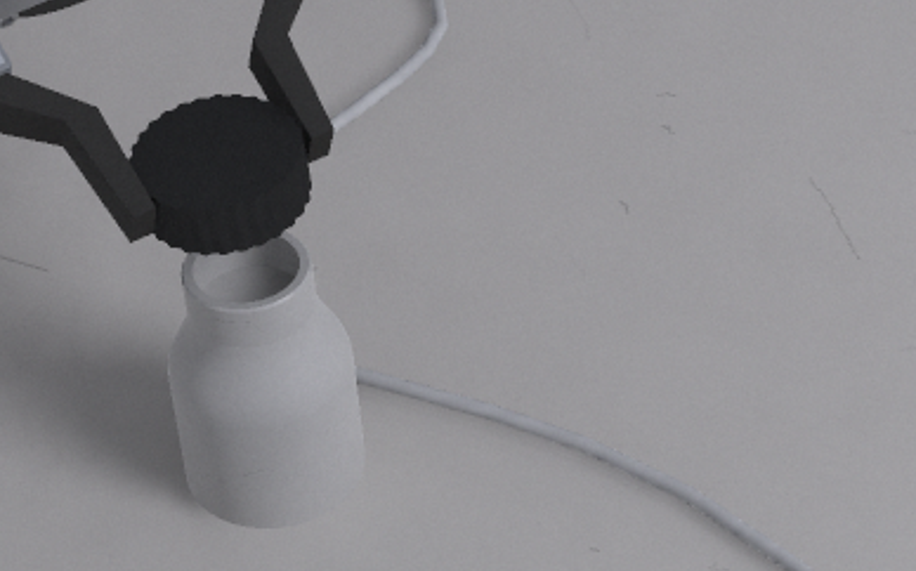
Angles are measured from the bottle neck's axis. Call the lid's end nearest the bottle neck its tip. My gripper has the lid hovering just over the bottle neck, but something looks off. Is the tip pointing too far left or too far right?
Too far right.

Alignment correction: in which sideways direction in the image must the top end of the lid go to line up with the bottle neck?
Right

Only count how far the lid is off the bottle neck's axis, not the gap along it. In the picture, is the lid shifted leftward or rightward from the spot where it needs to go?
It's shifted leftward.

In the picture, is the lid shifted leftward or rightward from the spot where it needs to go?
It's shifted leftward.
